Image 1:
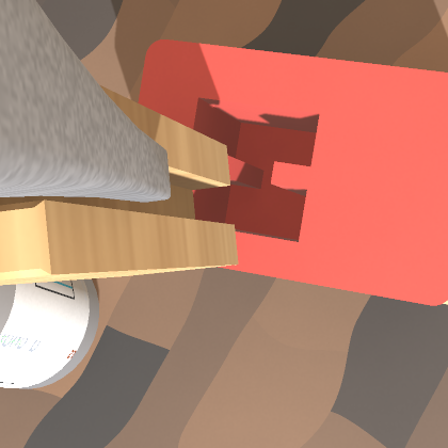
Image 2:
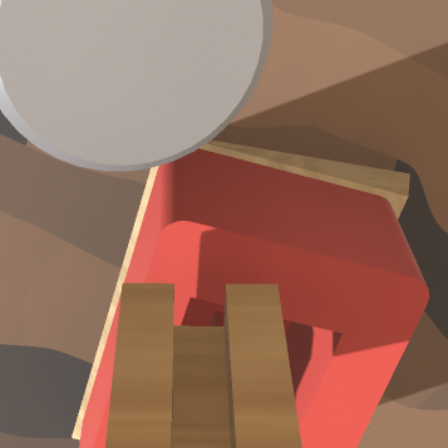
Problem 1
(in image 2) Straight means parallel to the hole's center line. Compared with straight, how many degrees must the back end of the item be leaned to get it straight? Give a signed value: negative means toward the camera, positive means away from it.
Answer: -1.7°
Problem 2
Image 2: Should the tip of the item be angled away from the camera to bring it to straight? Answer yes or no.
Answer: yes
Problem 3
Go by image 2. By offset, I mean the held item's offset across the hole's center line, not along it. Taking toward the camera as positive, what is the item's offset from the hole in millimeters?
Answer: 14.6 mm
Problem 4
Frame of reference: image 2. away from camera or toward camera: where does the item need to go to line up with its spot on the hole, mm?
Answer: away from camera, 14.6 mm
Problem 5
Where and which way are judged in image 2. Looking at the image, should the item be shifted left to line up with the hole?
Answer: No
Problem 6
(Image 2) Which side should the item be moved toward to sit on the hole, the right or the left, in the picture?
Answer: right
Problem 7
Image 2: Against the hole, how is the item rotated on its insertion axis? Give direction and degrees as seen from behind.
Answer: Anticlockwise 15.4°
